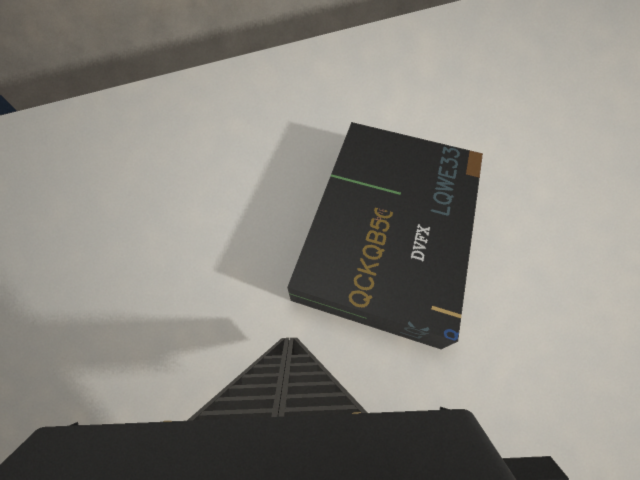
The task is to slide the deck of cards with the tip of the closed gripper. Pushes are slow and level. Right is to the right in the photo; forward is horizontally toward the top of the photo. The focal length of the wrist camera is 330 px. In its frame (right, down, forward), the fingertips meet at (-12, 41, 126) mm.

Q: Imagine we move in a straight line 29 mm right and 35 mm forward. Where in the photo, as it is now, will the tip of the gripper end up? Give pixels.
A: (360, 262)

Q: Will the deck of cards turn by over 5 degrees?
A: No.
